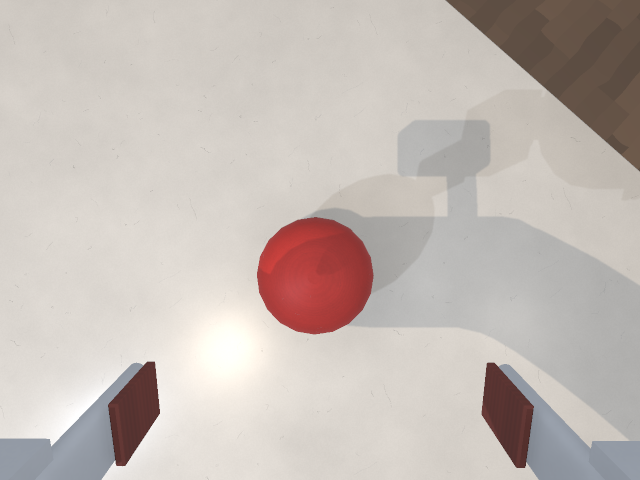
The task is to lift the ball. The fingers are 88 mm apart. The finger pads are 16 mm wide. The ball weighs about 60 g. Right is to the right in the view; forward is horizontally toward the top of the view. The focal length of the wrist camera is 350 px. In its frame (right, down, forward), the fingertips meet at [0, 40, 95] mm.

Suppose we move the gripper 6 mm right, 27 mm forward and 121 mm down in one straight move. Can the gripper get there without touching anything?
No

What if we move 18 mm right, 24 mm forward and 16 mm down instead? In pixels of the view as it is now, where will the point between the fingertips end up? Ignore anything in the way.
[378, 292]

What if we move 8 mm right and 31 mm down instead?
[342, 357]

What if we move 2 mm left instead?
[311, 387]

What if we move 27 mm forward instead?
[320, 286]

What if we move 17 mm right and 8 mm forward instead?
[382, 356]

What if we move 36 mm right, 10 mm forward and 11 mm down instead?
[440, 340]

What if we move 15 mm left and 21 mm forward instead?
[266, 308]
